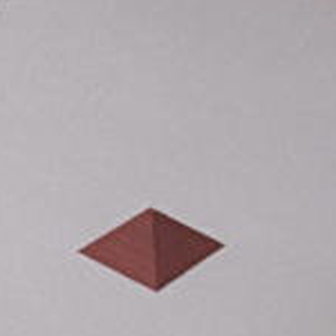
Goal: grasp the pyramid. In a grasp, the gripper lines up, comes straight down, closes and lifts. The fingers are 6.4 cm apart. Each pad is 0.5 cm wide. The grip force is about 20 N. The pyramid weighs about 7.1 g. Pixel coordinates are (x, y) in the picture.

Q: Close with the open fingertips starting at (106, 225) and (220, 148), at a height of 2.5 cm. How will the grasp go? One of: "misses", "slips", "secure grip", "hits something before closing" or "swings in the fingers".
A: misses
